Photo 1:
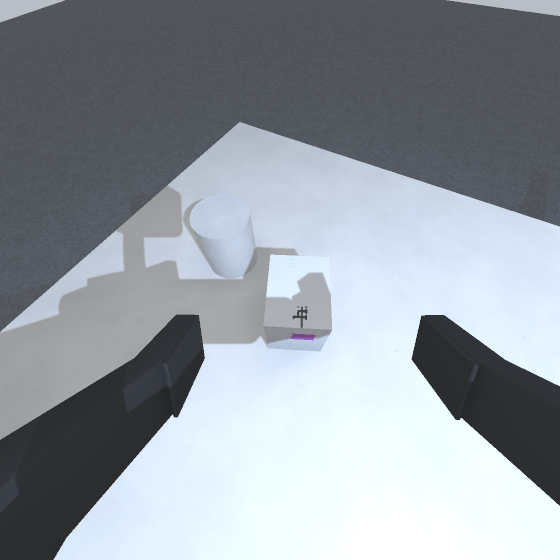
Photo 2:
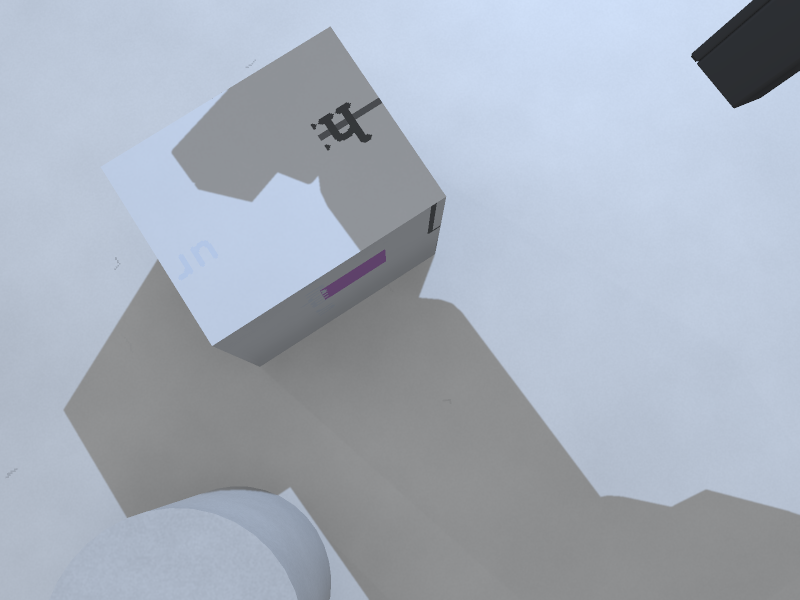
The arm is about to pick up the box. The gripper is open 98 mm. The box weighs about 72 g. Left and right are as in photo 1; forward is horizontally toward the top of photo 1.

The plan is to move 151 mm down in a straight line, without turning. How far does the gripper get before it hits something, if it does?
About 147 mm
